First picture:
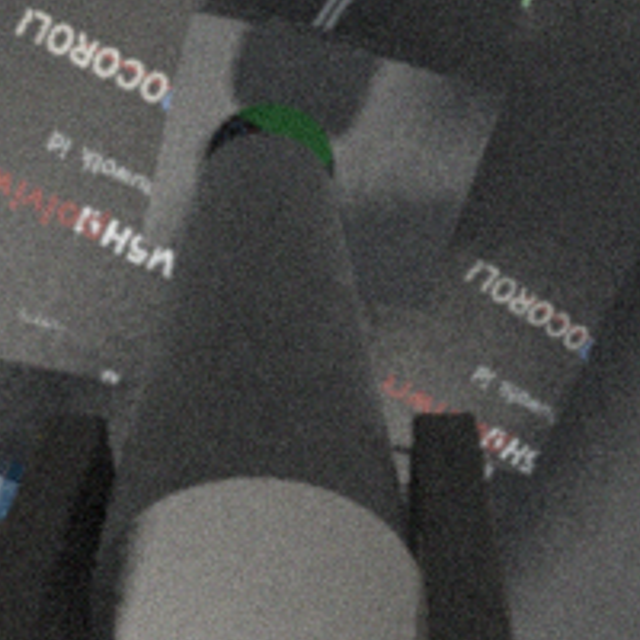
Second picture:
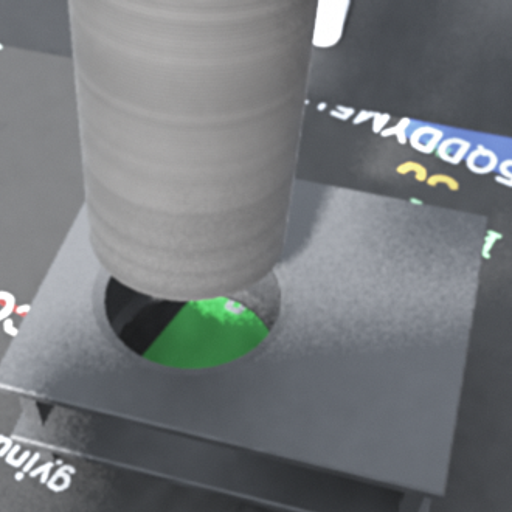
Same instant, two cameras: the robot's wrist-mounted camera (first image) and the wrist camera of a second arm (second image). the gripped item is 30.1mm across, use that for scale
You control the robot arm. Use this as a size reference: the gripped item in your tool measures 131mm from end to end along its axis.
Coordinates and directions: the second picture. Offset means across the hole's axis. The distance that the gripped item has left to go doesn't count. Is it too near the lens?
Yes
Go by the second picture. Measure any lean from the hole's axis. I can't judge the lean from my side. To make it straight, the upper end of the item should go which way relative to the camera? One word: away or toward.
toward
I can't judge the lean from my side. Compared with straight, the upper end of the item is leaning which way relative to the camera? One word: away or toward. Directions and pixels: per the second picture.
away
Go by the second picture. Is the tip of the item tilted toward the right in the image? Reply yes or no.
no
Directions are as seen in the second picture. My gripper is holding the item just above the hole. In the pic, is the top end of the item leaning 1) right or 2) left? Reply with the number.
1
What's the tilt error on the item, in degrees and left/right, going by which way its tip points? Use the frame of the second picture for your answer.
3.1° left
